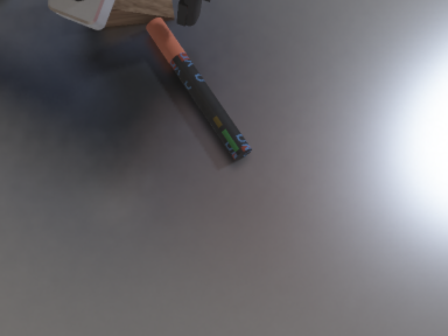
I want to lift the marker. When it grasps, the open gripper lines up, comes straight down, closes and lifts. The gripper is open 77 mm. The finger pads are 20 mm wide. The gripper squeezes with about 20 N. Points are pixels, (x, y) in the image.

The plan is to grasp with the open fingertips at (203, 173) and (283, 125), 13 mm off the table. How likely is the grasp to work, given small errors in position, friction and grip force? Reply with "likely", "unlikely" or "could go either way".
could go either way
